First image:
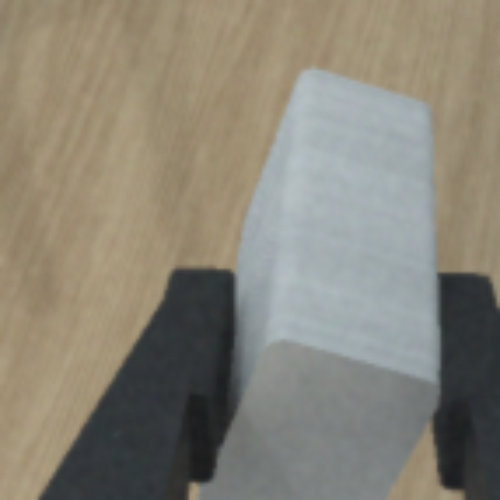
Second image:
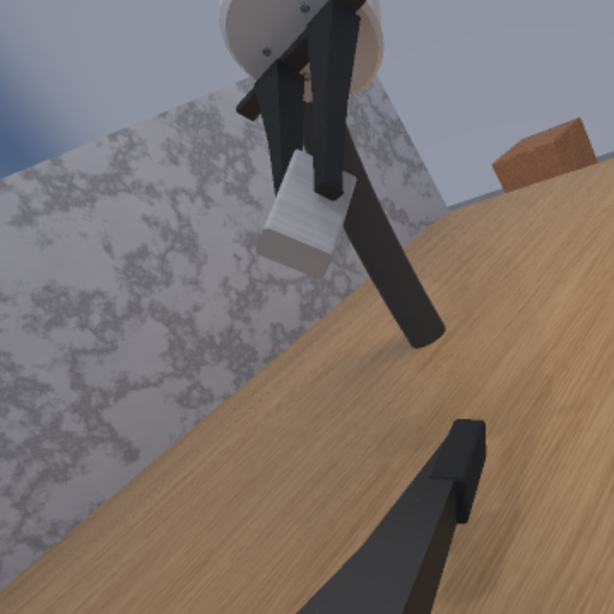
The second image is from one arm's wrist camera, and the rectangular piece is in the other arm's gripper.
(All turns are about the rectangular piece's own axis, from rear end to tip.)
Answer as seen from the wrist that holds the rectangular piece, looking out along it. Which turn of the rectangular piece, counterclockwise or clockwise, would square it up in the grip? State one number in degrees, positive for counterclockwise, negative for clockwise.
18

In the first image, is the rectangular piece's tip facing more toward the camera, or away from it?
Away
